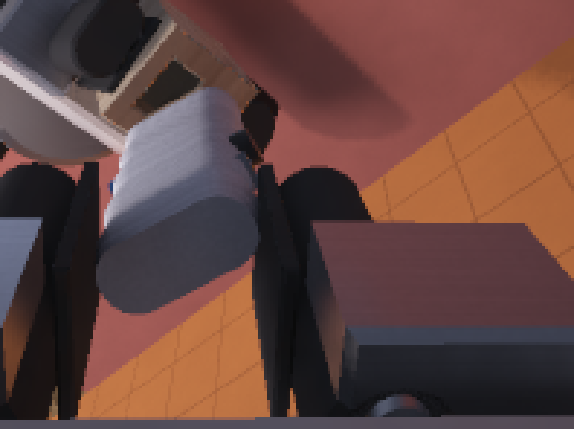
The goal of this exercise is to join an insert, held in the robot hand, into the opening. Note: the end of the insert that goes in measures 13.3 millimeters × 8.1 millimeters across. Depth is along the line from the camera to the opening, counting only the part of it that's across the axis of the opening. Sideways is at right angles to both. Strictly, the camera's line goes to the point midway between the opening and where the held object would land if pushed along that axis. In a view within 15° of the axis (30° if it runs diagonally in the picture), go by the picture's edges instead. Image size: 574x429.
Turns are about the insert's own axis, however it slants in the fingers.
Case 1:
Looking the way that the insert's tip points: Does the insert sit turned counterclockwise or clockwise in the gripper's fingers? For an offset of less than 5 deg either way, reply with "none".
Counterclockwise

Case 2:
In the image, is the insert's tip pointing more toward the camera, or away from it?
Away
